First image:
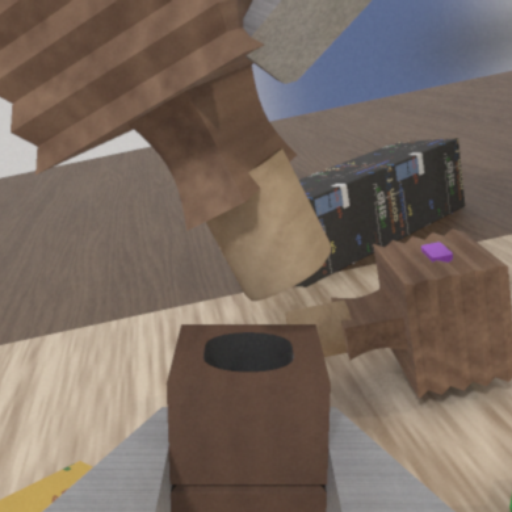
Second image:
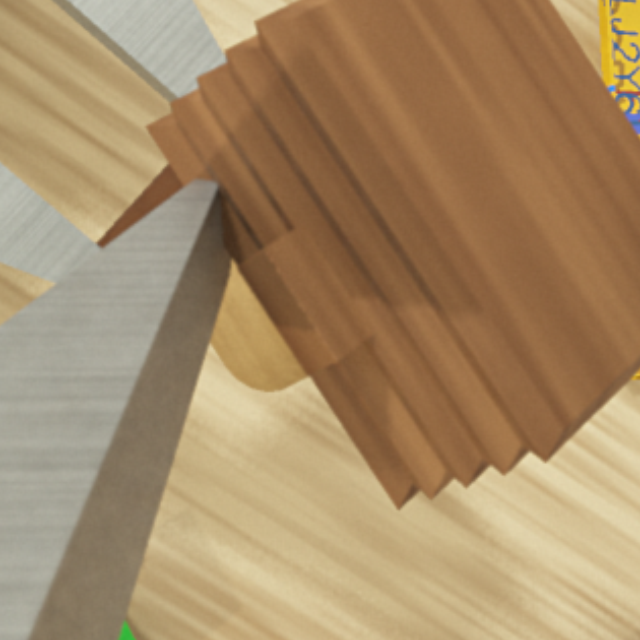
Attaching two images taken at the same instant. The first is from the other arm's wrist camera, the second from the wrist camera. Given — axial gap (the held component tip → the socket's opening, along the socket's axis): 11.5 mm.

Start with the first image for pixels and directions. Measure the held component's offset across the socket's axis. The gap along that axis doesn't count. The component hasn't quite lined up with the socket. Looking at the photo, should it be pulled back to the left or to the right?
It should be pulled back to the left.
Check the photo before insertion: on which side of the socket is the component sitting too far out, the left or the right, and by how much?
The right, 7 mm
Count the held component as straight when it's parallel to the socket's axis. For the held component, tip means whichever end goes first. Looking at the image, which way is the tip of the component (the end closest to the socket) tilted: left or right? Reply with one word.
right
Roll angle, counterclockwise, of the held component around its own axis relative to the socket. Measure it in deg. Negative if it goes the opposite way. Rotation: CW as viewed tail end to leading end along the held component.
-17
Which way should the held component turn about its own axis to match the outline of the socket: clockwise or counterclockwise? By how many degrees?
17° counterclockwise
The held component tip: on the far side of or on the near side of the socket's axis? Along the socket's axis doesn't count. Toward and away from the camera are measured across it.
far side
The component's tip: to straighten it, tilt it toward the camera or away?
Away, by 2°.
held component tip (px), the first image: (291, 274)
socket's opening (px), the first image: (248, 350)
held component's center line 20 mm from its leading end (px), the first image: (235, 168)
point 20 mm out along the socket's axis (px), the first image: (248, 232)
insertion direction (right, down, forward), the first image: [0.00, 0.94, 0.34]
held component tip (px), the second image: (249, 323)
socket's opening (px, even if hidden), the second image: (238, 250)
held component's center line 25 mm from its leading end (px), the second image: (339, 268)
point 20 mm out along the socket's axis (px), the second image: (255, 253)
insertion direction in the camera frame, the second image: [-0.26, 0.05, 0.96]
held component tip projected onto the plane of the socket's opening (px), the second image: (239, 317)
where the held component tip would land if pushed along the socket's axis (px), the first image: (290, 339)
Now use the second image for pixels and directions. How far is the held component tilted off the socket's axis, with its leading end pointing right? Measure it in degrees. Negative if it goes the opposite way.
-20
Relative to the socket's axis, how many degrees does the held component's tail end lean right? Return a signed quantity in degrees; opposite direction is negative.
20
